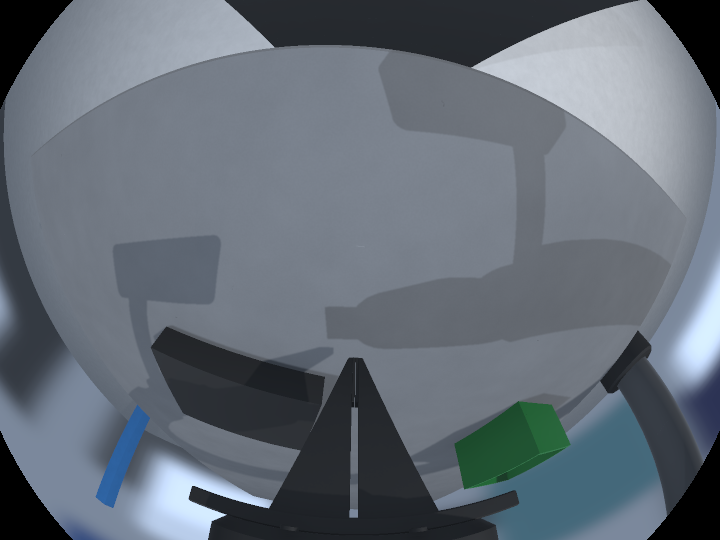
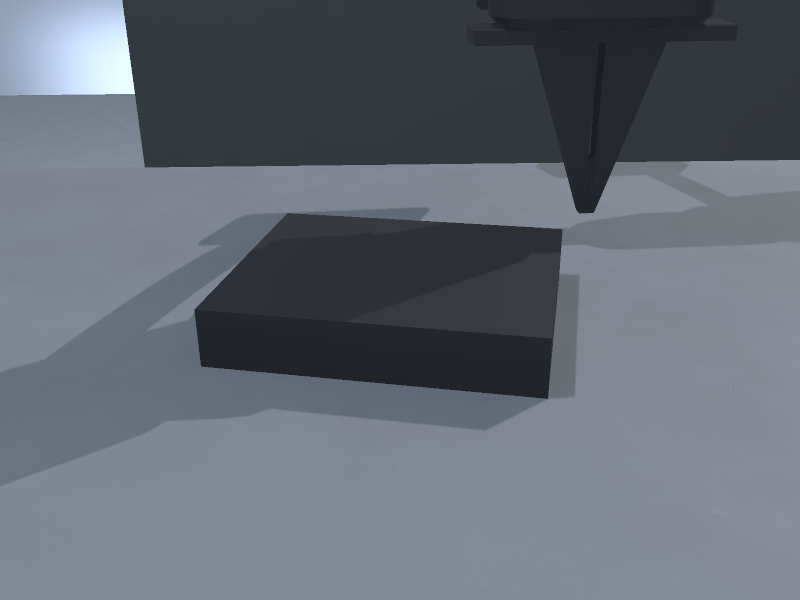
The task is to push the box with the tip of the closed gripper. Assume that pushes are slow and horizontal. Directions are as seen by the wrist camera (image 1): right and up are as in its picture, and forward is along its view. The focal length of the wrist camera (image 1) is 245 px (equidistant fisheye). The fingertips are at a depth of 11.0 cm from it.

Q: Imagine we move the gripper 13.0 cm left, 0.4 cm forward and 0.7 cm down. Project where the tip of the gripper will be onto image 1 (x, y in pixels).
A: [154, 347]

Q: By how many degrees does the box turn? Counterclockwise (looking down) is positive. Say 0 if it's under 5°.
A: 7

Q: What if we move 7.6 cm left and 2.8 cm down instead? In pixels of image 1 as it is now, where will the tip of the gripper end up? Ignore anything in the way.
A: [220, 395]

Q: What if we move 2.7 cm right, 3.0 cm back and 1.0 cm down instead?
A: [424, 409]
